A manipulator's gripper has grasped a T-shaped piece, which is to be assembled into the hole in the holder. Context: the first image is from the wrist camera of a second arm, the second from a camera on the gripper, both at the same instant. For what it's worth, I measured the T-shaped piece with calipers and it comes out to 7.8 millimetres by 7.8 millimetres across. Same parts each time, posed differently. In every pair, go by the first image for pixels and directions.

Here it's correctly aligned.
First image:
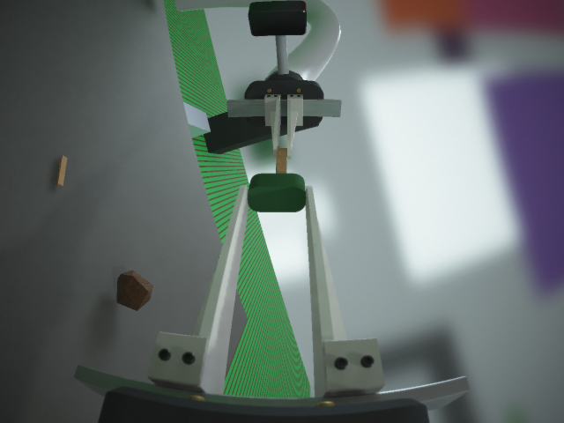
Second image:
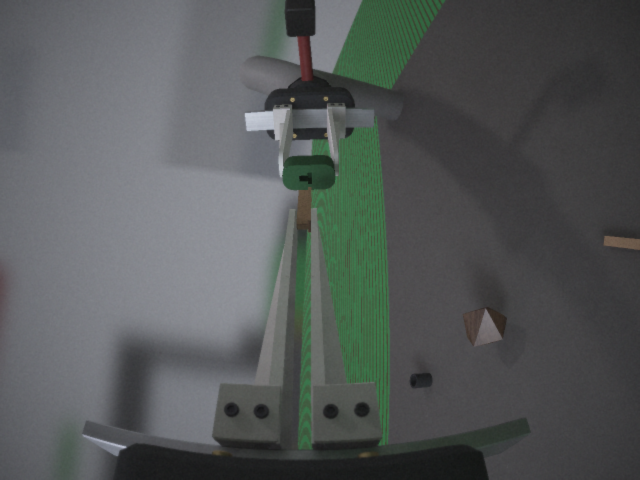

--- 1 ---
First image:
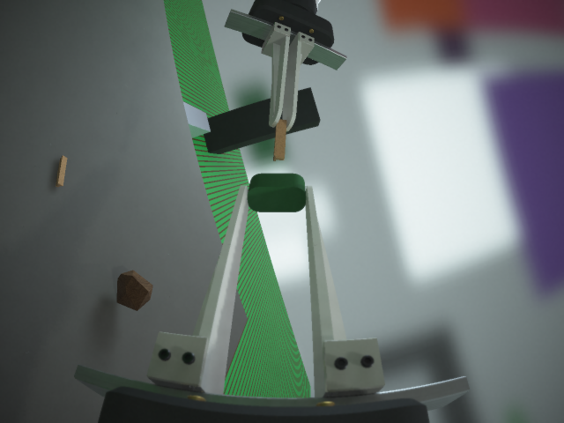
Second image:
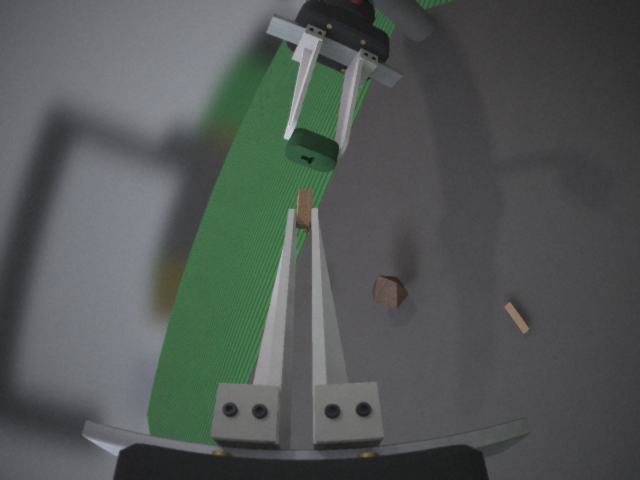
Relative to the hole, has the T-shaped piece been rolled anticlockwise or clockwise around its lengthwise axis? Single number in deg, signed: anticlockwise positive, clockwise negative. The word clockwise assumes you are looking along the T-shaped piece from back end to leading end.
9
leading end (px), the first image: [278, 159]
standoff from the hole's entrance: 29 mm

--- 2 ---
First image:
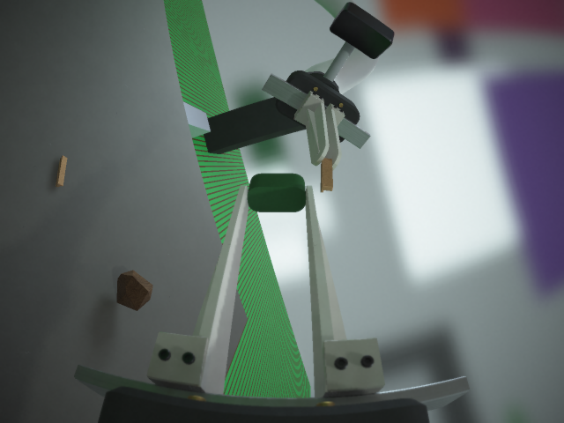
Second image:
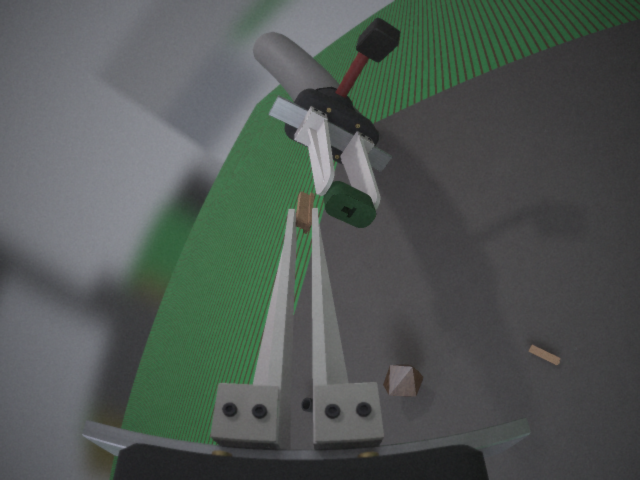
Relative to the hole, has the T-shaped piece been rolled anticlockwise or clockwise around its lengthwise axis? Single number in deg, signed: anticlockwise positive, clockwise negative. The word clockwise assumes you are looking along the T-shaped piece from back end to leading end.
3
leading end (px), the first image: [326, 188]
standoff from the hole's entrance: 1 mm

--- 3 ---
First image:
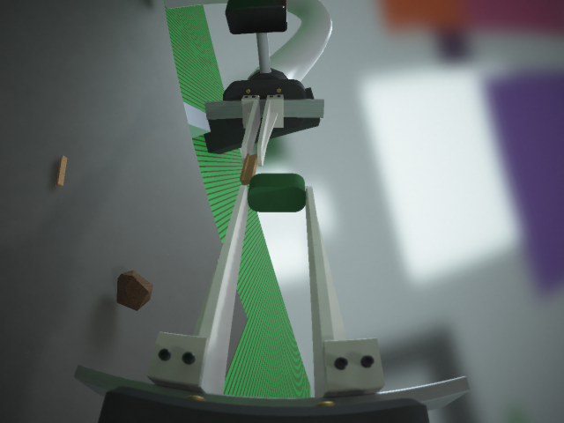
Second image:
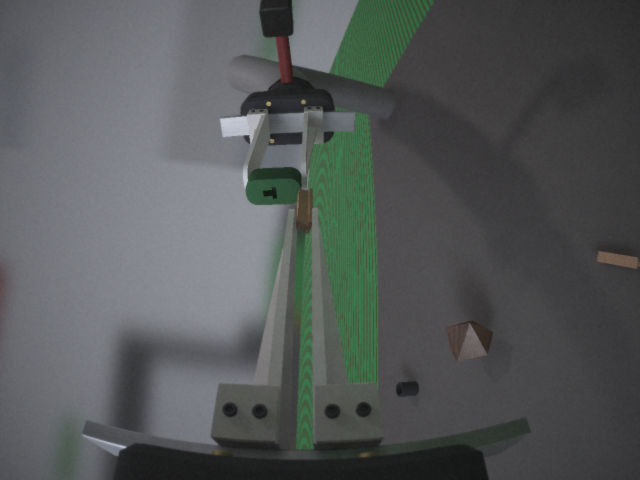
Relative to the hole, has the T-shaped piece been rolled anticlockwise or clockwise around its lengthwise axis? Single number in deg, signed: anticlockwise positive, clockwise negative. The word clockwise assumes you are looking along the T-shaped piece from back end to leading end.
-18
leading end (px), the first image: [247, 182]
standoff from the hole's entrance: 2 mm

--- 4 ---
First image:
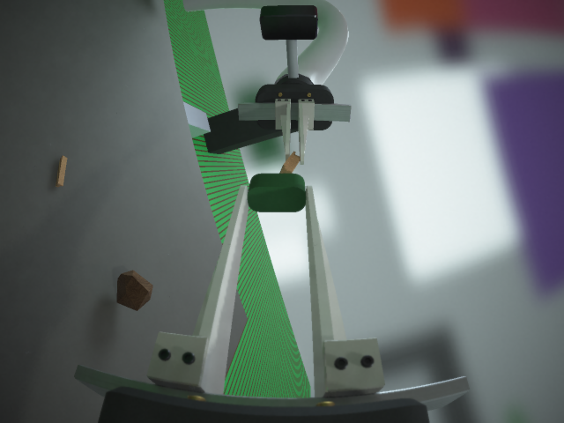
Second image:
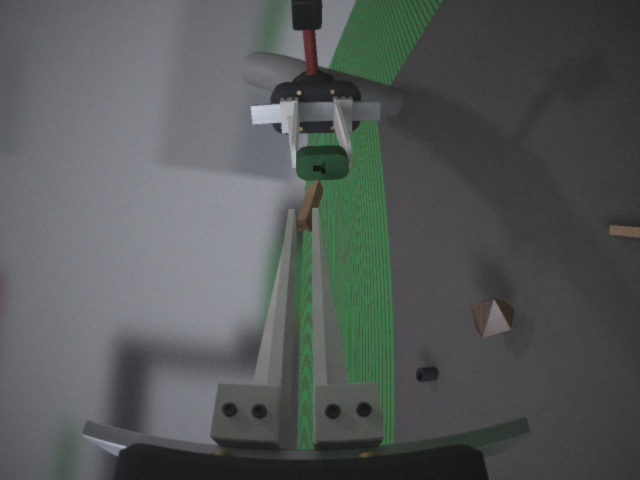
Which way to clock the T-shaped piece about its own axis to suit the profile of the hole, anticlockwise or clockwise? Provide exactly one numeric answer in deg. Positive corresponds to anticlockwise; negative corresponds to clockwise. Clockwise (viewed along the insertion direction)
-21
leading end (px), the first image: [285, 171]
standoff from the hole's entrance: 21 mm
